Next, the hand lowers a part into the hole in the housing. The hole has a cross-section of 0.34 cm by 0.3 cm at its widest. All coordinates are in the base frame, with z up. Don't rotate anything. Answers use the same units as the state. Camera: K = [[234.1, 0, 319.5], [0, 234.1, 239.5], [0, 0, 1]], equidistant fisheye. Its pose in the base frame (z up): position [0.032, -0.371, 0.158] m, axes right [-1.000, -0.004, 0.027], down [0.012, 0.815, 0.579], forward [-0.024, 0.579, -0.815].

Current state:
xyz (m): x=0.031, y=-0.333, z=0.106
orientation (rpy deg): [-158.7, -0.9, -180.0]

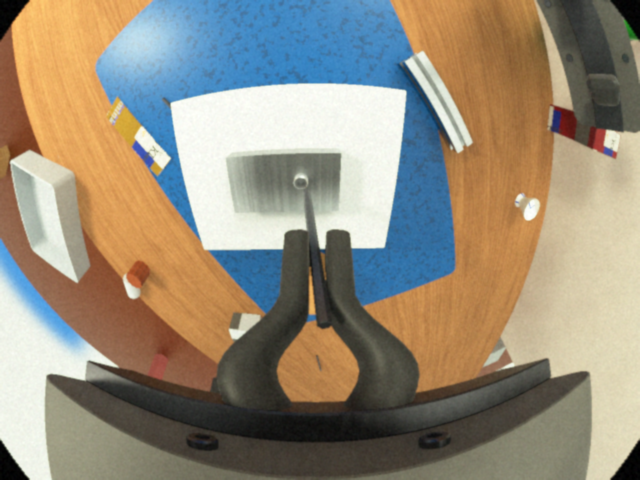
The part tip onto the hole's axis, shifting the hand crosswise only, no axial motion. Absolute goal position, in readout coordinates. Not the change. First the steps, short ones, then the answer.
Now at x=0.031, y=-0.333, z=0.106
Move by x=0.003, y=-0.002, z=0.000
x: 0.031 + 0.003 = 0.034
y: -0.333 - 0.002 = -0.335
z: 0.106 + 0.000 = 0.106
So: x=0.034, y=-0.335, z=0.106

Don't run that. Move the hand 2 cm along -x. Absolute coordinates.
x=0.011, y=-0.333, z=0.106
